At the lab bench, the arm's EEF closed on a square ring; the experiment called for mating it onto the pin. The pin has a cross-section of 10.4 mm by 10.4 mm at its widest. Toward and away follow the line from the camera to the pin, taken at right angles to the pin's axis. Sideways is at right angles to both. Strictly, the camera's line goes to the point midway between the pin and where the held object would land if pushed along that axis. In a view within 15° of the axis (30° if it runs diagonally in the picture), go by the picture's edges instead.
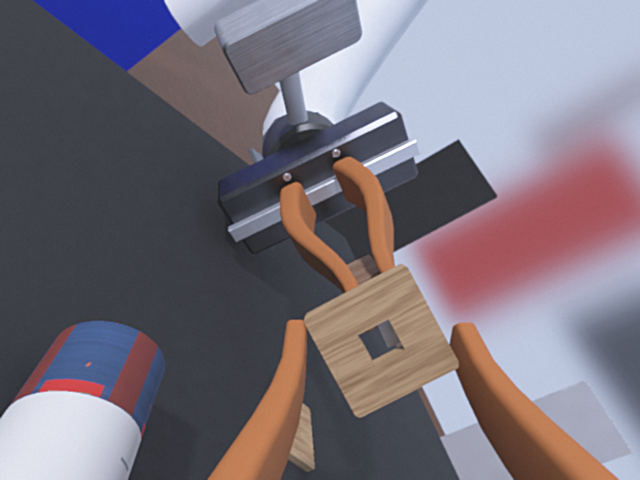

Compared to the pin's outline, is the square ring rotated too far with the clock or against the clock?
against
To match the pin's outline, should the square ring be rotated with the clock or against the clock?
with
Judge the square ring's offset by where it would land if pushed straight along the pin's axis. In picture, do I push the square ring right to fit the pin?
Yes
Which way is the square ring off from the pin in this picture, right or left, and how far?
Left, 6.4 mm
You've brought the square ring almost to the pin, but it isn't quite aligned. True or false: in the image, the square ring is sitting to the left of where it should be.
True
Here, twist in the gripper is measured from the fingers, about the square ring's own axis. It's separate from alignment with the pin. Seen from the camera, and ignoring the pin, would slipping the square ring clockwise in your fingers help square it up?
Yes
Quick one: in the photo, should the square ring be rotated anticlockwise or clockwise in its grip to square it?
It should be rotated clockwise in its grip.
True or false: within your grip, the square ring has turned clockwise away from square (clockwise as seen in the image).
False
